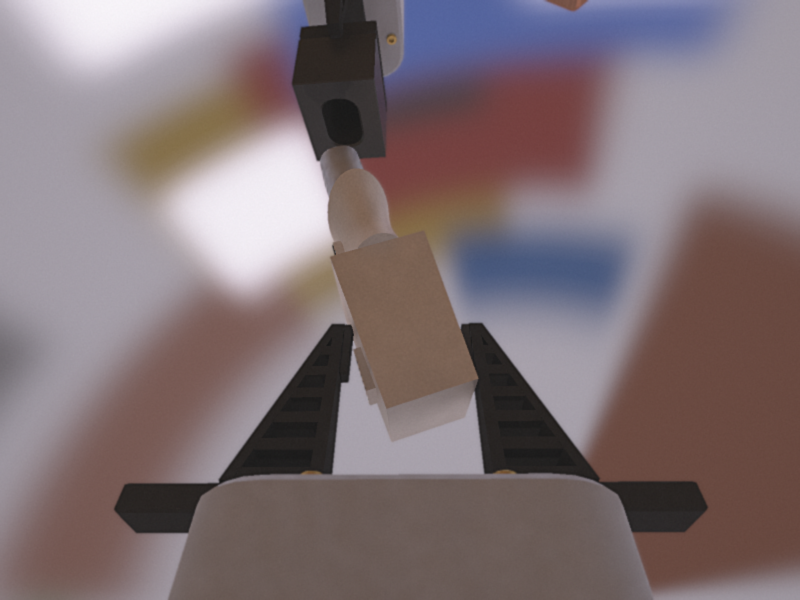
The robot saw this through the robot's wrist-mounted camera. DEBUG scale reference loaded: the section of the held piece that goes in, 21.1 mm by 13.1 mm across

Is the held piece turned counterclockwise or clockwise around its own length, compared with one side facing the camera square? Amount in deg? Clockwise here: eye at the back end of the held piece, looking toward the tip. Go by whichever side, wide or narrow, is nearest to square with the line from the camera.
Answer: clockwise, 8 degrees

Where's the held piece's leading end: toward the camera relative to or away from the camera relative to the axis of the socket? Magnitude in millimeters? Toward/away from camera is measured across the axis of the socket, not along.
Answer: toward, 1.9 mm

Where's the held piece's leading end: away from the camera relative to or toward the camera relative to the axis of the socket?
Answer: toward

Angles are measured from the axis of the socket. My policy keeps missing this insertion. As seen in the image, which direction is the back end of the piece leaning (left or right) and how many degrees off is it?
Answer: Right, 18 degrees

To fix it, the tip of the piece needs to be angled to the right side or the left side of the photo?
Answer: It needs to be angled to the right side.

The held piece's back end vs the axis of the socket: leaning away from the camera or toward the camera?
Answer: toward

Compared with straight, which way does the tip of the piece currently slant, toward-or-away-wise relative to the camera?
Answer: Away from the camera

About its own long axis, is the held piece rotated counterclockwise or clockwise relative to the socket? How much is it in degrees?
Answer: clockwise, 4 degrees

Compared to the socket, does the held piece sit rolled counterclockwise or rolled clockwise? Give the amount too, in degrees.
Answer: clockwise, 4 degrees
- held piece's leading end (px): (340, 169)
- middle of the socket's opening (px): (342, 124)
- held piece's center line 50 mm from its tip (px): (383, 285)
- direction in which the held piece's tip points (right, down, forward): [-0.31, -0.82, 0.48]
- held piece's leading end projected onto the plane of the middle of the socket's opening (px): (344, 120)
